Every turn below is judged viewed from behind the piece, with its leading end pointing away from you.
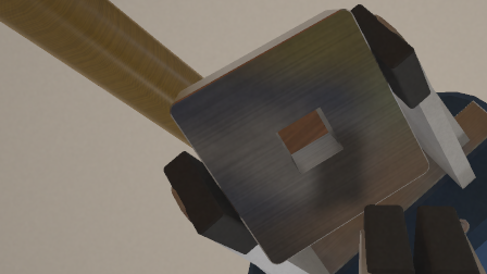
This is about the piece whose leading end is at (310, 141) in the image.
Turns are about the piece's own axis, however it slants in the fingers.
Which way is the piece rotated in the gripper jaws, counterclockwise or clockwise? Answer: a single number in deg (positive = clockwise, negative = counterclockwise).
-10
